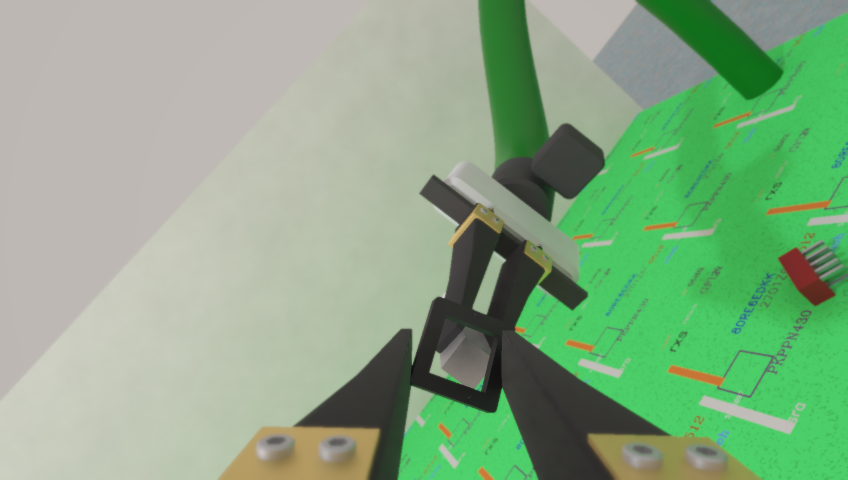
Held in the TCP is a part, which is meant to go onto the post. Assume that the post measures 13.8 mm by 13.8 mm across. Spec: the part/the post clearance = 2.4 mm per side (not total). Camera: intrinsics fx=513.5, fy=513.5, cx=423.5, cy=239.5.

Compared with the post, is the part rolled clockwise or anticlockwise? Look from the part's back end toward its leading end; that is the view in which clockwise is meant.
anticlockwise

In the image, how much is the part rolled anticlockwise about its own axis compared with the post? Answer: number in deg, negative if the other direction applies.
17

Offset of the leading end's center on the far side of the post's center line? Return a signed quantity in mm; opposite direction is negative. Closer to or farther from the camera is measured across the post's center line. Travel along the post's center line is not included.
-8.8

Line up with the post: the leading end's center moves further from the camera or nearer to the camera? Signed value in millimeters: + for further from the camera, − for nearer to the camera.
8.8

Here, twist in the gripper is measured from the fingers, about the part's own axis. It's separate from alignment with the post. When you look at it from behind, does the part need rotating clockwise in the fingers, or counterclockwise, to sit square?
counterclockwise

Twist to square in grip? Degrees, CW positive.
-16°

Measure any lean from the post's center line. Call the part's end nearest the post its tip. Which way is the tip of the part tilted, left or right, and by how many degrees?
Left, 22 degrees

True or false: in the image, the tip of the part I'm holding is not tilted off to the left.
False

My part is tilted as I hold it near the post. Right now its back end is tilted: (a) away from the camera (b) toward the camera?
b

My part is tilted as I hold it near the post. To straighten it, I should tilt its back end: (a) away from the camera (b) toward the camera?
a
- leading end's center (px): [461, 355]
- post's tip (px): [468, 364]
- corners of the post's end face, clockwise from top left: [465, 337], [496, 361], [472, 392], [441, 368]
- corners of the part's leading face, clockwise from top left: [432, 298], [510, 328], [490, 414], [406, 384]
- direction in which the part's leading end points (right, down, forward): [-0.28, 0.33, 0.90]
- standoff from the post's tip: 16.9 mm
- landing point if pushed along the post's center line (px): [457, 341]
